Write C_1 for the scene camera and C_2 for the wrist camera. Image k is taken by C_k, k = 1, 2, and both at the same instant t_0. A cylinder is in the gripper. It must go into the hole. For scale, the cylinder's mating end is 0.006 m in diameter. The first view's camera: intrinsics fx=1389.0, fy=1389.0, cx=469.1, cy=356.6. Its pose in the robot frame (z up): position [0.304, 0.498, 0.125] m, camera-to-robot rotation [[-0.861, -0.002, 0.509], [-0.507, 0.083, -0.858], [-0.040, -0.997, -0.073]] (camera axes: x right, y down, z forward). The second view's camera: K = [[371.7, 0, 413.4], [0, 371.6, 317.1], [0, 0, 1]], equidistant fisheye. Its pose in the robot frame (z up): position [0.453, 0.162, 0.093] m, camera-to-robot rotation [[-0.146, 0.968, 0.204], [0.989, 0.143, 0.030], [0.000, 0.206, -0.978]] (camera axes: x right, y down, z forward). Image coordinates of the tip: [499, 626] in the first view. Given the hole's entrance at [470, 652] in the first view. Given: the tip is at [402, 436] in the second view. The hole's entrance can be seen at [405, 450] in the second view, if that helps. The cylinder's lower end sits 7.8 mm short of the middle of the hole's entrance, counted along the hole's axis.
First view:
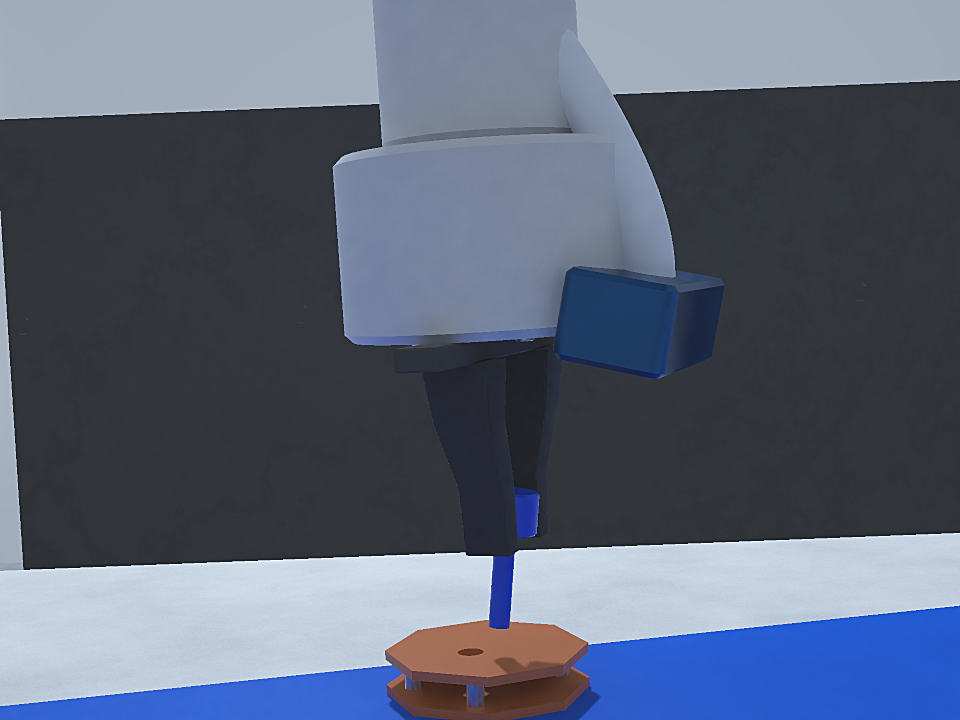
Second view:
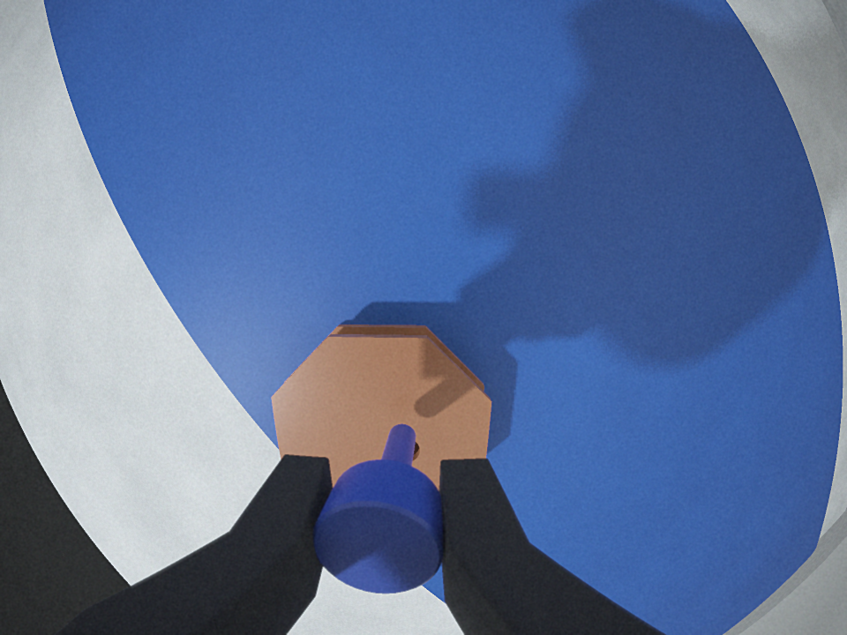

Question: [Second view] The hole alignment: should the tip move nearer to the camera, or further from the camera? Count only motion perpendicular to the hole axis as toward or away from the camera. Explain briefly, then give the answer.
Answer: The second view: tip at [402, 436], hole at [405, 450]
The first view: tip at [499, 626], hole at [470, 652]
Let g be the gap along the axis, d the offset away from the second view's camera, and s the offset to the right in the second view
s ≈ -0.9 mm
In the second view it looks -3.2 mm out along the axis: 0.54 g + 0.84 d + 0.01 s = -3.2
In the first view it looks 6.7 mm out along the axis: 0.96 g + 0.12 d - 0.25 s = 6.7
Solving: g = 7.9 mm, d = -8.8 mm
Answer: Further
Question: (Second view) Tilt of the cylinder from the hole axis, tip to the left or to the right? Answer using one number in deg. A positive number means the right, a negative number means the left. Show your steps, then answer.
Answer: Tip at [402, 436]
30 mm back along its center line: [384, 517]
If it were straight, that would be at [397, 530]
The difference has a component of 13.5 px to the left
At about 6.64 px/mm, that's 13.5 / 6.64 = 2.0 mm
Its back end leans asin(2.0 / 30) = 4° that way, so its tip points to the right
Answer: 4
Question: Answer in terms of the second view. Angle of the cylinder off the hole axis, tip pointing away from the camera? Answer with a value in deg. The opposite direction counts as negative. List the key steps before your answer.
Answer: If it were straight, the cylinder would be seen about 30° from end-on
It's seen about 26° from end-on
Its back end leans 30 - 26 = 4° nearer to the camera, so its tip points further from the camera
Answer: 4
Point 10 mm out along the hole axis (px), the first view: [469, 617]
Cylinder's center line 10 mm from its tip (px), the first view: [501, 591]
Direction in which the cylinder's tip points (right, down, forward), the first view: [-0.07, 1.00, 0.05]
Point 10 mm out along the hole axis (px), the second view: [404, 473]
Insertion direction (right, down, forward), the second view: [0.00, -0.21, 0.98]
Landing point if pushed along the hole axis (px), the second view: [403, 419]
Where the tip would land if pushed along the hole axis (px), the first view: [500, 653]
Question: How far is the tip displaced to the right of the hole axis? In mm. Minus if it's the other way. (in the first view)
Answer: 8.3
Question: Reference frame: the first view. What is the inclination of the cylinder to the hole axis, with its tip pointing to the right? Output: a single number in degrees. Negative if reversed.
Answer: -6
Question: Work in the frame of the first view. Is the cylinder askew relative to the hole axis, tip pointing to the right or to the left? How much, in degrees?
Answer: 6° left
